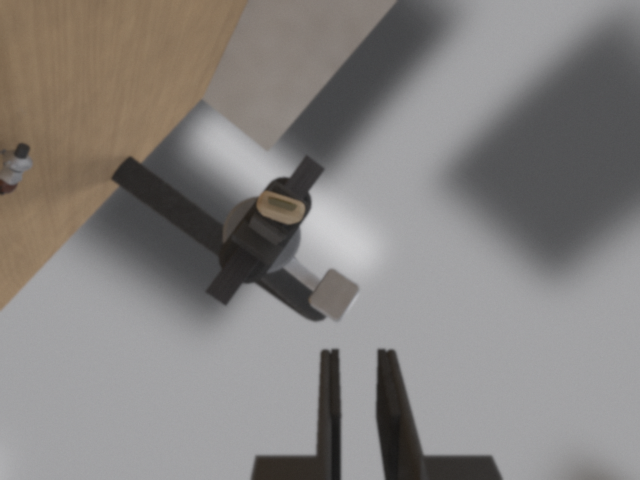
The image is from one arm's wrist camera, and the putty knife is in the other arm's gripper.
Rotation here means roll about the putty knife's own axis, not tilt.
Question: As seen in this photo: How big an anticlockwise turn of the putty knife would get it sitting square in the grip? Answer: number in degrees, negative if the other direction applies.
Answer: -19
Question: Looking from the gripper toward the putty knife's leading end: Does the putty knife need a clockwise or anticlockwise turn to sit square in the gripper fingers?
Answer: Anticlockwise
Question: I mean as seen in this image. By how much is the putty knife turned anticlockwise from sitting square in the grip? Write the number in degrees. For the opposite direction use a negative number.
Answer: +19
